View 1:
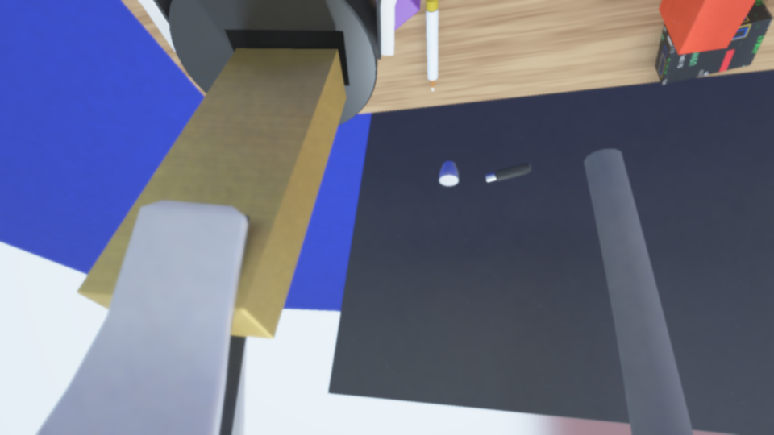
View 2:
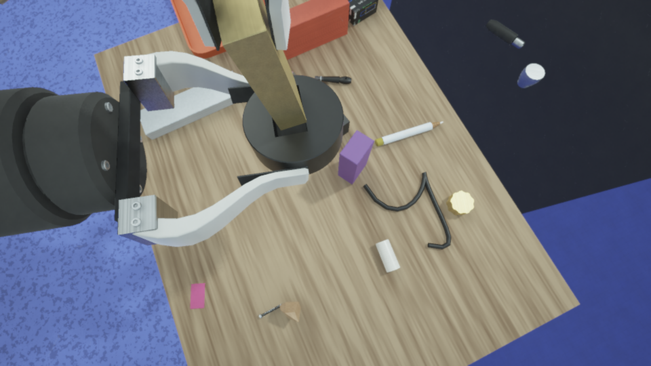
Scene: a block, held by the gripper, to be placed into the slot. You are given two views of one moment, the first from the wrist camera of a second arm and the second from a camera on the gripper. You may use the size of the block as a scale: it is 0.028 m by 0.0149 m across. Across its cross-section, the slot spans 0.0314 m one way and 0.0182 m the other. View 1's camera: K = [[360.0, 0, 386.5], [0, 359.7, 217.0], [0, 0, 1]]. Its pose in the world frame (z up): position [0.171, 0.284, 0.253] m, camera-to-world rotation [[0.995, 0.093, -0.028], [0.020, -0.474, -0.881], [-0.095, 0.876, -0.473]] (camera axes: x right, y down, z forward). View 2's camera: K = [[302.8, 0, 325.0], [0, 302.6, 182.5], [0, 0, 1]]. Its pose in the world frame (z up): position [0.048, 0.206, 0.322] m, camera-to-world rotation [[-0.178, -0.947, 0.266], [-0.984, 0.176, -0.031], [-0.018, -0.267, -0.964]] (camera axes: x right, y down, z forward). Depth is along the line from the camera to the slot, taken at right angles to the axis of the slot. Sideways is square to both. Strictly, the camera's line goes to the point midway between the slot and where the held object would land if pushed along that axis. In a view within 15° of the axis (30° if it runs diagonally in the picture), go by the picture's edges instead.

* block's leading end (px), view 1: (294, 73)
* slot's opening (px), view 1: (291, 59)
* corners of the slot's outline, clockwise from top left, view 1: (224, 29), (343, 30), (349, 85), (247, 84)
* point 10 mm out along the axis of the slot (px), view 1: (286, 84)
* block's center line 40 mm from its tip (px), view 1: (244, 180)
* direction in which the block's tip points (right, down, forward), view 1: [0.12, -0.81, 0.57]
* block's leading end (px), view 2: (287, 104)
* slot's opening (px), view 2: (287, 110)
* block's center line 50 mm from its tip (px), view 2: (257, 44)
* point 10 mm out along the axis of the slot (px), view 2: (284, 99)
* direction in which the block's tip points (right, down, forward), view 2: [0.12, 0.22, 0.97]
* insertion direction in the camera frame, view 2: [0.03, 0.34, 0.94]
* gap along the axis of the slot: 4 mm
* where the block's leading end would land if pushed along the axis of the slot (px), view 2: (288, 108)
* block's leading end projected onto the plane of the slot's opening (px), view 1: (296, 63)
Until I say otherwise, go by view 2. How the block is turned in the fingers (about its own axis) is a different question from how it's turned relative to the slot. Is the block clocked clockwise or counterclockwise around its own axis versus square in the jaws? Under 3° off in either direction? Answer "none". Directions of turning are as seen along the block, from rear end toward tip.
counterclockwise
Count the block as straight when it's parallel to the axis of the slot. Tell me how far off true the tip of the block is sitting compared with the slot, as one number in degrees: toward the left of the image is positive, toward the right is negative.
-7°
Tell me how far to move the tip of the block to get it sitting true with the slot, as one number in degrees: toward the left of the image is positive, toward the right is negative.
7°
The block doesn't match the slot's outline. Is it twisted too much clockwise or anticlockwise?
anticlockwise
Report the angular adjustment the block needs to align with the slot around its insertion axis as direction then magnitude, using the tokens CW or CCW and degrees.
CW 4
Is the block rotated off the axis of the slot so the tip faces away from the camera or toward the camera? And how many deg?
away, 6°
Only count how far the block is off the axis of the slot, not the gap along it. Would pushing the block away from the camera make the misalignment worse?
Yes
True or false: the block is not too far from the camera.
False
